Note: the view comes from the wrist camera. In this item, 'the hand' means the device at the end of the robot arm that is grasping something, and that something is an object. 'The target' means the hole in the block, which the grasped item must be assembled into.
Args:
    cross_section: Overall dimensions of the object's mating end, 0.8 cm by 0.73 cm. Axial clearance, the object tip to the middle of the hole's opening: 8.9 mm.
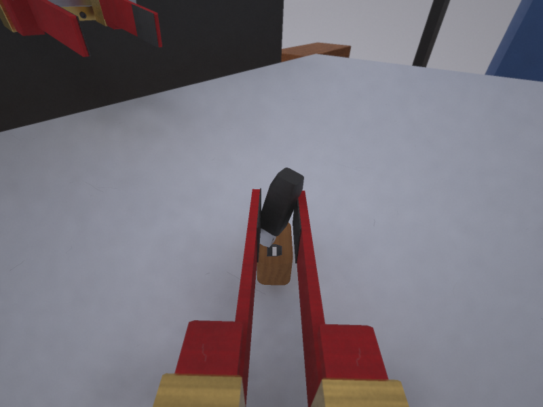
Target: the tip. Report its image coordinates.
(266, 241)
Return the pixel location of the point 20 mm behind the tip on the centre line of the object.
(276, 213)
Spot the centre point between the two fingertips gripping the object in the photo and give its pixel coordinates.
(277, 206)
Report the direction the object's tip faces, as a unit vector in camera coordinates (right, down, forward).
[-0.27, 0.75, 0.61]
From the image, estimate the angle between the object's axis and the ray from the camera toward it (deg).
44
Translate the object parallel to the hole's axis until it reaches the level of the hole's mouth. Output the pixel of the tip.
(265, 252)
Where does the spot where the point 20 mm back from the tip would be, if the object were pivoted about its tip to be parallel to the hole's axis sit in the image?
(266, 211)
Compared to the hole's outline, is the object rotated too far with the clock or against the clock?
with
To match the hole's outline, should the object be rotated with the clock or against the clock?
against
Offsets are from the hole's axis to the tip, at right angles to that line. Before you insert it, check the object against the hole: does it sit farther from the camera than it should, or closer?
Closer
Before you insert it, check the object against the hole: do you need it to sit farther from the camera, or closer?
Farther
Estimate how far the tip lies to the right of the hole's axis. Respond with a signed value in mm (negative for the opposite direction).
-4.8
